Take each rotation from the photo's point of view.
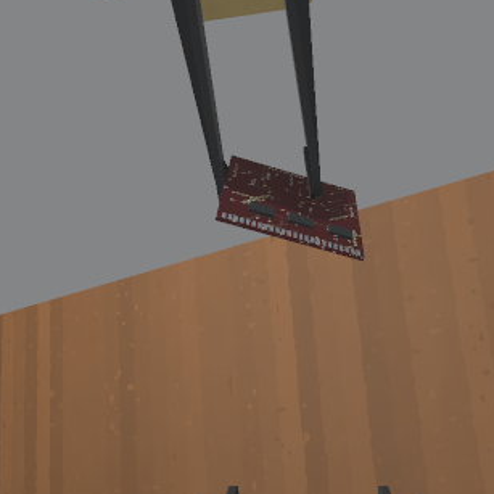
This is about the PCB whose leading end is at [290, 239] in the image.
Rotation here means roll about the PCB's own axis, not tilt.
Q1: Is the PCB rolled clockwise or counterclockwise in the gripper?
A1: clockwise
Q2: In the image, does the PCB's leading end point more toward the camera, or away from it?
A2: toward
